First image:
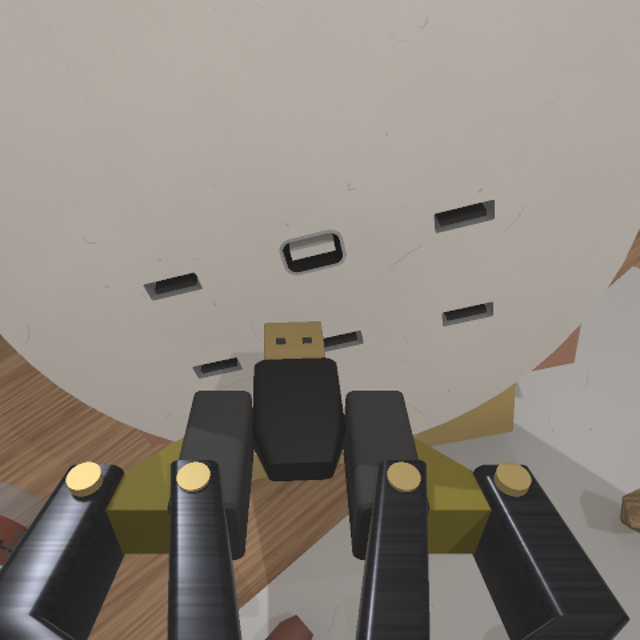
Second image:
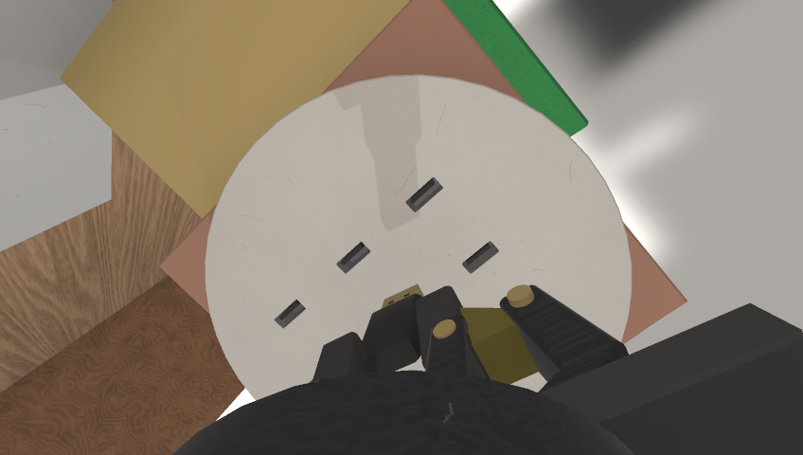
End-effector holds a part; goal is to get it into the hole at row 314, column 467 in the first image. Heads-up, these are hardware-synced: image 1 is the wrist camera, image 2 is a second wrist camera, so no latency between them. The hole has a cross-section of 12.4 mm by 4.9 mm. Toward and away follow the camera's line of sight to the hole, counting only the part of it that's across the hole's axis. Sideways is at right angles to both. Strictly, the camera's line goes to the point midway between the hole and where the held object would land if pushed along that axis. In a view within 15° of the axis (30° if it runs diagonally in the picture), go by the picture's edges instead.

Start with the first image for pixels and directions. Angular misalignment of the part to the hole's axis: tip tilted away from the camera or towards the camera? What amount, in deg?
Towards, 1°

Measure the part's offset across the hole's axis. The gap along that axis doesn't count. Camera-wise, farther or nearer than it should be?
Nearer

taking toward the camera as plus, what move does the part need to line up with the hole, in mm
-21 mm

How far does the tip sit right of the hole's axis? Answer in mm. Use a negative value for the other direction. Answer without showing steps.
-39

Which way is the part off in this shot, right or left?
It's off to the left.

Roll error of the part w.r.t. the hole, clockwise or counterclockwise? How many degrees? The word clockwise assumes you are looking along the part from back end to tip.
Clockwise, 14°

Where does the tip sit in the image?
(292, 329)

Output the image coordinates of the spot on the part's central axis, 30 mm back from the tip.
(300, 452)

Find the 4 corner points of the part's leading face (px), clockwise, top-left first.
(264, 322), (321, 320), (320, 335), (265, 337)

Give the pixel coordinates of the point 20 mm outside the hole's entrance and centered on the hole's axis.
(495, 375)

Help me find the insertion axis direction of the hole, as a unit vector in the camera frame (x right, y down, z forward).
[-0.05, -0.67, 0.74]

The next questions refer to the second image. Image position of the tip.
(403, 297)

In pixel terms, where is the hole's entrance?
(289, 314)

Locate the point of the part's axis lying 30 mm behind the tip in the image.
(394, 350)

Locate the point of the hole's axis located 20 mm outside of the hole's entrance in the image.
(265, 344)

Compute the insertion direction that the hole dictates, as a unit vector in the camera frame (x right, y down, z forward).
[0.07, -0.23, 0.97]

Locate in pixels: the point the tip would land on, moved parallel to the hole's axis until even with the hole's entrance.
(406, 282)

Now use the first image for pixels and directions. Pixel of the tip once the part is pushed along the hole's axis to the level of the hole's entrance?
(290, 294)

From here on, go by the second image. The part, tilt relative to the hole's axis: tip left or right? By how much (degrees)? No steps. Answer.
Right, 1°

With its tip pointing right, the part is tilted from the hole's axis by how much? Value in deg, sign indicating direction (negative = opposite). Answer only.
+1
